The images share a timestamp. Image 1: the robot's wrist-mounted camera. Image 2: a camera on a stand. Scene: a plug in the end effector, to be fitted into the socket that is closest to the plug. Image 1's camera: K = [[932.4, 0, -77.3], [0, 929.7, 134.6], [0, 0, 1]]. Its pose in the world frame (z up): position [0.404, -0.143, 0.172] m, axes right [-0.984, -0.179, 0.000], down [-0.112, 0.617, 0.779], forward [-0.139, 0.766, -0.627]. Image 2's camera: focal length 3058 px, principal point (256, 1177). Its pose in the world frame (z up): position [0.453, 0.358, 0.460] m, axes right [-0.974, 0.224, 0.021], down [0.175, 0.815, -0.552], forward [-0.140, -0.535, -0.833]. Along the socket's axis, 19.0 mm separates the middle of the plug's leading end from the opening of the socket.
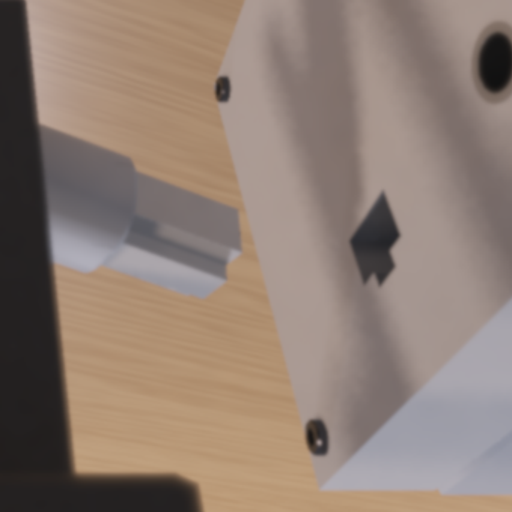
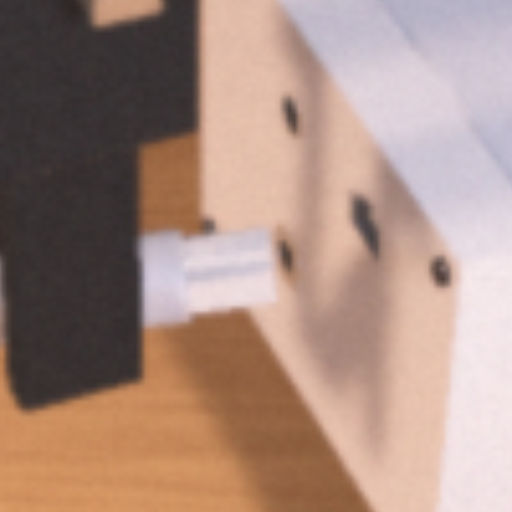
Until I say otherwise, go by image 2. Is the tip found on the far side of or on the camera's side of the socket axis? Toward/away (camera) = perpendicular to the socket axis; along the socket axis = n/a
Camera's side

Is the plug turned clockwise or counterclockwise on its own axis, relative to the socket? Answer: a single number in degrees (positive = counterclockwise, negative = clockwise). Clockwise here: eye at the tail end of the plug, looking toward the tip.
0.8

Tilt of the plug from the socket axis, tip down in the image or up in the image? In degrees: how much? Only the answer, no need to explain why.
Down, 7.0 degrees

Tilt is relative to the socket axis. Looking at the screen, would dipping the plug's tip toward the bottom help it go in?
No

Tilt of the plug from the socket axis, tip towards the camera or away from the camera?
Towards

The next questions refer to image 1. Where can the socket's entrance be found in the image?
(373, 238)

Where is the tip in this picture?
(214, 253)

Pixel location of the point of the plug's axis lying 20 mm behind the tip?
(73, 202)

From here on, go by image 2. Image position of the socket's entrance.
(364, 225)

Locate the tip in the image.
(272, 264)

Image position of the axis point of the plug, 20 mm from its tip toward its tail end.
(156, 279)

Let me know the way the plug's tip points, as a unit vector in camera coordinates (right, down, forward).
[0.99, -0.11, -0.09]

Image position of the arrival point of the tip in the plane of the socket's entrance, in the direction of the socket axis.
(372, 236)

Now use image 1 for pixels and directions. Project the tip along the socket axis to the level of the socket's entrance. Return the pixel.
(363, 253)

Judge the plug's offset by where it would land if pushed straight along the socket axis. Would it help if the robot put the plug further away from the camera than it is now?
No

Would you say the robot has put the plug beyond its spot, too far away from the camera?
Yes

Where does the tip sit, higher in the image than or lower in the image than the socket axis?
Lower

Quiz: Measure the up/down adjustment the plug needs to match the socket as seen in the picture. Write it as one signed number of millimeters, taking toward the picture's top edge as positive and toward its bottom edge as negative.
+1.9 mm
